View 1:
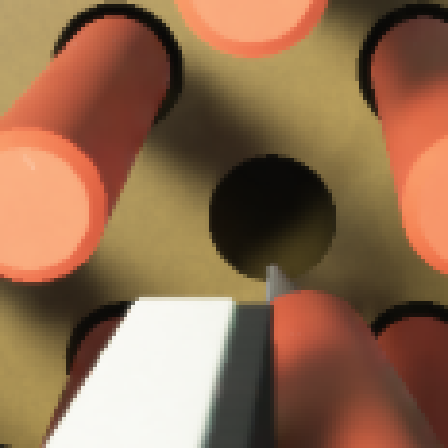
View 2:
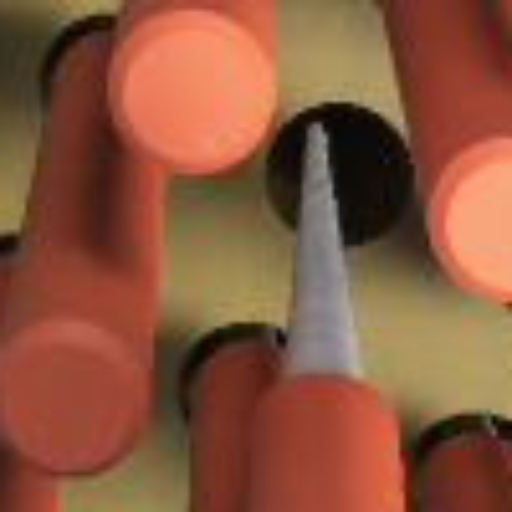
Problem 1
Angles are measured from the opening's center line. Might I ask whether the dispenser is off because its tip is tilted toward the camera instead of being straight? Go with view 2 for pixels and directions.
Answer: Yes
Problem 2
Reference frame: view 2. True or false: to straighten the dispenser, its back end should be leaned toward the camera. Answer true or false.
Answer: true
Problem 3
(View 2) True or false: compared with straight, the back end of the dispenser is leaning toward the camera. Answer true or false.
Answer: false
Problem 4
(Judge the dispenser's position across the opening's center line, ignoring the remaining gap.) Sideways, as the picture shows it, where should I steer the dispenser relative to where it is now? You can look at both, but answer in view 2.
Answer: Further right
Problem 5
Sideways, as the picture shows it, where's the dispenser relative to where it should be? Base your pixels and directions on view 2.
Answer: Too far left
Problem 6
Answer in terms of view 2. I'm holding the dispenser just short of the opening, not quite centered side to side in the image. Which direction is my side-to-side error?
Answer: Leftward.
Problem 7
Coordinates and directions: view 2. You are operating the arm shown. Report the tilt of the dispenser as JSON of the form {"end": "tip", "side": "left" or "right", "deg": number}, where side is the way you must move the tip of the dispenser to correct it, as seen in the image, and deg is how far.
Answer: {"end": "tip", "side": "left", "deg": 2}
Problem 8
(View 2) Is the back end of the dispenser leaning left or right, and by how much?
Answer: Left, 2°
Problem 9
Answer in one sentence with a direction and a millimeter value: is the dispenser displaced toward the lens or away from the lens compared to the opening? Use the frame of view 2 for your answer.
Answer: It is displaced 4.5 mm toward the lens.
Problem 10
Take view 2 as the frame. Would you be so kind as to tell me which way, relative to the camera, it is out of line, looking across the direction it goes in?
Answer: Toward the camera
